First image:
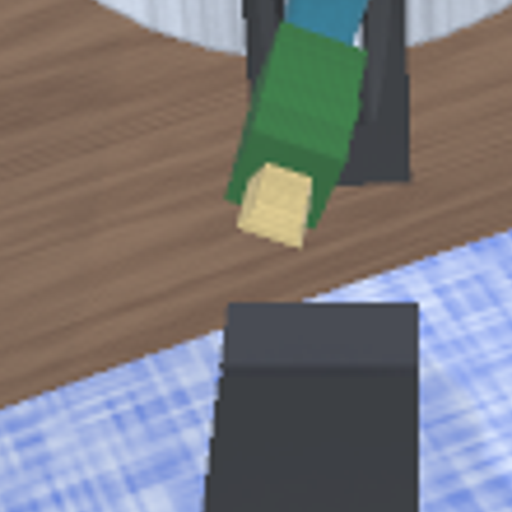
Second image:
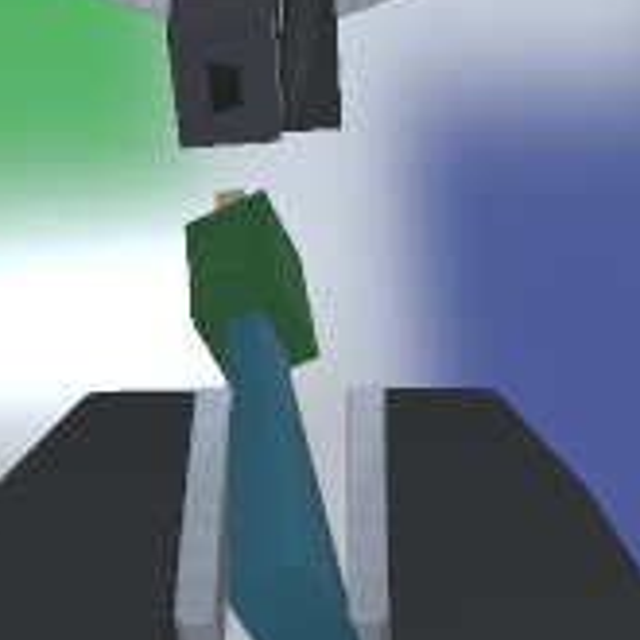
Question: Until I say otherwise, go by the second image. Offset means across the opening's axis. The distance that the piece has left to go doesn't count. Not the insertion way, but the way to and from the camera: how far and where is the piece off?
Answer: 4 mm too far from the camera
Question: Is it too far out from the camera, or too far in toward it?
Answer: Too far out from the camera, 4 mm.
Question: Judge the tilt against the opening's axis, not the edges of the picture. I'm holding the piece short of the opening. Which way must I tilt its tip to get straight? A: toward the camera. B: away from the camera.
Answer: A
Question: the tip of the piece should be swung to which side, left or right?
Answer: right
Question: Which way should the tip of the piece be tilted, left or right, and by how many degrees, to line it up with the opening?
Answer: Right, 4 degrees
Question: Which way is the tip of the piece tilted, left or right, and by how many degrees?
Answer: Left, 4 degrees
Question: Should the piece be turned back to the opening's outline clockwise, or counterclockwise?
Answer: clockwise
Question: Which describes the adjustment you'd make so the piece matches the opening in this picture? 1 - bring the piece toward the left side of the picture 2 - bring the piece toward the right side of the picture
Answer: 1
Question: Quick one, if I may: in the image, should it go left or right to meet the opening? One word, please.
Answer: left
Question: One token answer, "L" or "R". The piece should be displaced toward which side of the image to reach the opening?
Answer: L
